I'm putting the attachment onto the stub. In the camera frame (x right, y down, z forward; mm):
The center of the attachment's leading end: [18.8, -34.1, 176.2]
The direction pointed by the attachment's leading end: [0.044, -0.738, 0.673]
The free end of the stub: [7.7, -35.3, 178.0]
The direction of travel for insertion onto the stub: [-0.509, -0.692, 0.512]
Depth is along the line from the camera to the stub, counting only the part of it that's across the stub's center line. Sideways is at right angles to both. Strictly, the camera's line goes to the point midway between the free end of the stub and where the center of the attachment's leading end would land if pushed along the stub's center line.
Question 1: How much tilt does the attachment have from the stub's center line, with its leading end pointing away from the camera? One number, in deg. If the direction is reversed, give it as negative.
+24.6
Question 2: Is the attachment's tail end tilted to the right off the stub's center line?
No
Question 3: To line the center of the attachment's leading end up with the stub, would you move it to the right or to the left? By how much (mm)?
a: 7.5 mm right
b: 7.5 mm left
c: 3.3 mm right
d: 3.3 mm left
b
